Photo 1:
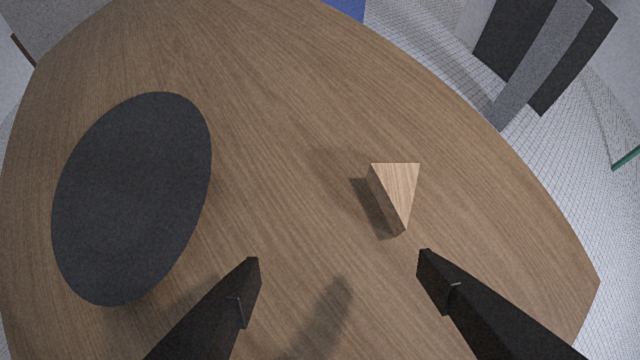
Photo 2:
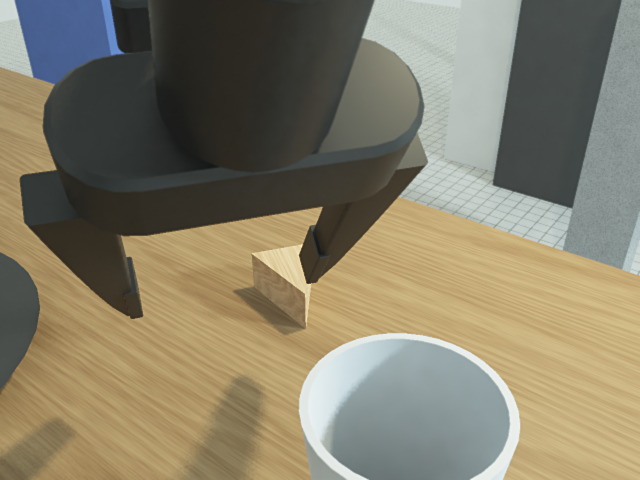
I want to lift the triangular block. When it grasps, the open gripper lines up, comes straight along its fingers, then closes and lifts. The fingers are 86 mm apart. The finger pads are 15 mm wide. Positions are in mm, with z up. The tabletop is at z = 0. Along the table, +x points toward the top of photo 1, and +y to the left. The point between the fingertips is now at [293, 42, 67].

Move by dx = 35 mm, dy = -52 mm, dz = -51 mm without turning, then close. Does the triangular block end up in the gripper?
Yes

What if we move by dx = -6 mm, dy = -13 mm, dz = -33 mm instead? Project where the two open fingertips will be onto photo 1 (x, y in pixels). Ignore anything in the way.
[292, 284] and [418, 275]

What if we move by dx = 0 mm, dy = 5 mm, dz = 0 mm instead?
[251, 269] and [408, 263]

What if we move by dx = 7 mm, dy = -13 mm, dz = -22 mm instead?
[289, 264] and [422, 255]

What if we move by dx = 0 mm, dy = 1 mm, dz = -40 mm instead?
[272, 275] and [395, 269]

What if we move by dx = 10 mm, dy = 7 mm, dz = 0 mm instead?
[248, 252] and [403, 247]

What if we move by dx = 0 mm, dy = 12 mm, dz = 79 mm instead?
[150, 239] and [476, 230]

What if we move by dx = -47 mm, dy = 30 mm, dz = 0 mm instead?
[206, 346] and [366, 351]

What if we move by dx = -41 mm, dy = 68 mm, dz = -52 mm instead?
[192, 318] and [300, 327]
